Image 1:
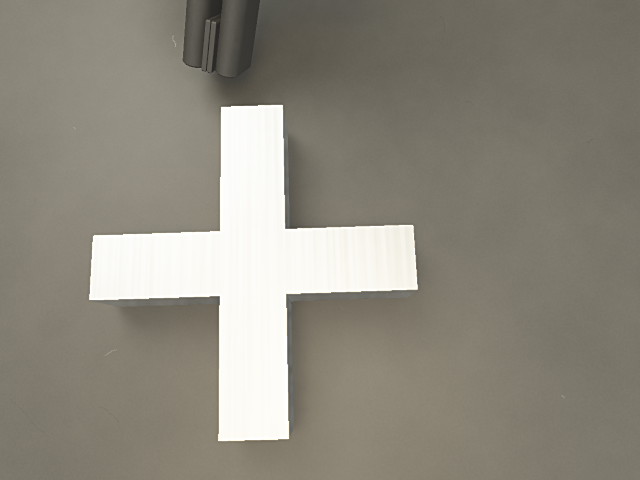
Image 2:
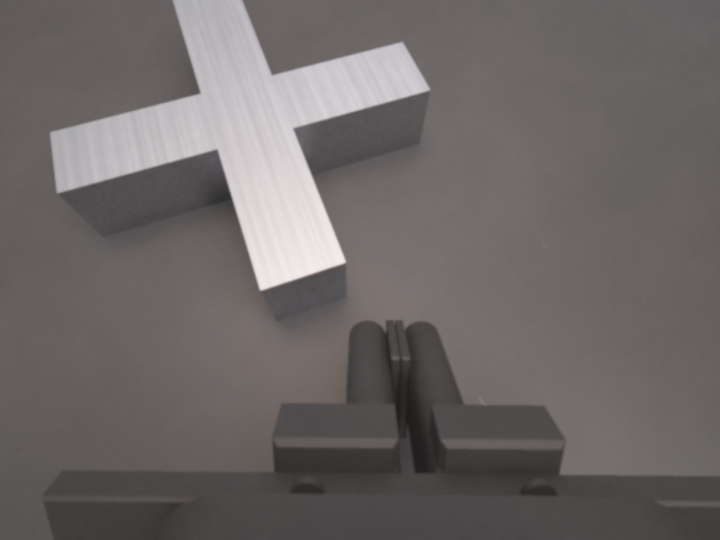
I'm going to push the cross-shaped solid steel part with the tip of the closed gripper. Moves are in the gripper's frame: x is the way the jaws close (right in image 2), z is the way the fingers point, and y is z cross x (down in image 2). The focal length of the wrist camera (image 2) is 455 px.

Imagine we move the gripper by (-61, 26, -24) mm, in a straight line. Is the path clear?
Yes.
